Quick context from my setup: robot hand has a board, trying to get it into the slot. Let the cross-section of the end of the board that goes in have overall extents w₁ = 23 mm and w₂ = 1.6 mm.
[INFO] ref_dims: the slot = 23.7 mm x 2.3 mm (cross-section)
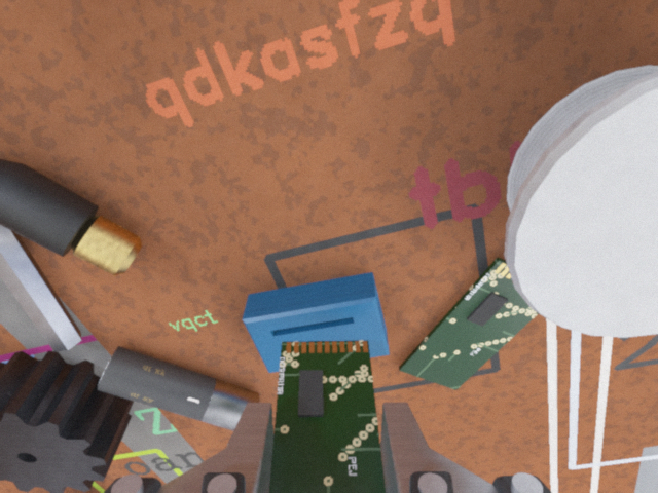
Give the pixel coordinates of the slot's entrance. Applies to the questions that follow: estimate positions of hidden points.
(312, 327)

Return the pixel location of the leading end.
(325, 342)

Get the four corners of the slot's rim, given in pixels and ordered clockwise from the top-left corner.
(270, 330), (352, 317), (354, 323), (272, 336)

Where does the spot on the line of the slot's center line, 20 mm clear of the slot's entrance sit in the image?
(308, 387)

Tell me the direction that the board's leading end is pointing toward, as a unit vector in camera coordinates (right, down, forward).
[-0.02, -0.62, 0.78]

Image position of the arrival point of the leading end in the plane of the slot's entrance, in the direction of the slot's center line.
(325, 326)

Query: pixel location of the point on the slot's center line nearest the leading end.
(310, 343)

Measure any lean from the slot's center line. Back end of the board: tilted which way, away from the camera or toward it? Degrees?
Away from the camera, 3°

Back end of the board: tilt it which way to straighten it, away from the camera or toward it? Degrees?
Toward the camera, 3°

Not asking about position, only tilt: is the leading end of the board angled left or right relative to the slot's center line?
Left

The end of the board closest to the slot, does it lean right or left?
It leans left.

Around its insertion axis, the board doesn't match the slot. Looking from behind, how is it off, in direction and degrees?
Clockwise by 14°

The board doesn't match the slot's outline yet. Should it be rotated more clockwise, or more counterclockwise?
It should be rotated more counterclockwise.

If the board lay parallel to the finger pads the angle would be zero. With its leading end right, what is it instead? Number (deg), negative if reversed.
-1

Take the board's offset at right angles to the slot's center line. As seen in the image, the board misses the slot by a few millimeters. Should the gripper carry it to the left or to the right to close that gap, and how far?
To the left, 3.7 mm

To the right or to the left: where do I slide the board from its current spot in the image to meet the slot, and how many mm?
To the left, 3.7 mm
